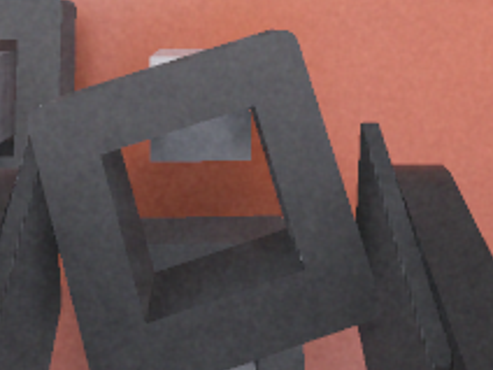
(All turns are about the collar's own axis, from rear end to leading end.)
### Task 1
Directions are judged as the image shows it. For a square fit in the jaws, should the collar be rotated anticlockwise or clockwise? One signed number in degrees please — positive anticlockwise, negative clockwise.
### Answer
-16.5
